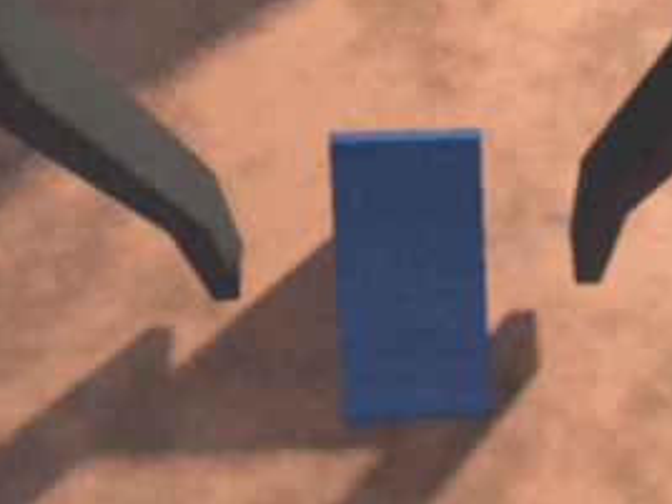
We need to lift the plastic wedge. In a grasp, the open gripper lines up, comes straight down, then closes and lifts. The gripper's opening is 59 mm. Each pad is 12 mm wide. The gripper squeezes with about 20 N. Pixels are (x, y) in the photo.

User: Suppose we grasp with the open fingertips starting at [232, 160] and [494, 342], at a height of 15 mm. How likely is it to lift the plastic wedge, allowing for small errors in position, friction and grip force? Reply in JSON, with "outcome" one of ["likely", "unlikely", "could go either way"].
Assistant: {"outcome": "unlikely"}
